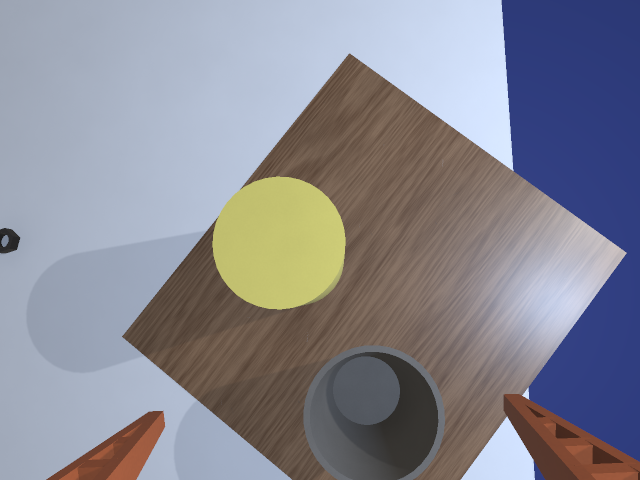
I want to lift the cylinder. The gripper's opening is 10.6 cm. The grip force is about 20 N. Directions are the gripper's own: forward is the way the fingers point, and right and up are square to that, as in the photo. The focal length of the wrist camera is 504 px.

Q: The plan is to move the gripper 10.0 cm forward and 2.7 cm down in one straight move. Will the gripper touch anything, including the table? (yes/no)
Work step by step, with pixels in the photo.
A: Path of the gripper's tip: [332, 410] to [335, 365]
Height above the table: 19.8 cm to 9.4 cm
Nothing is in the way.
Answer: no
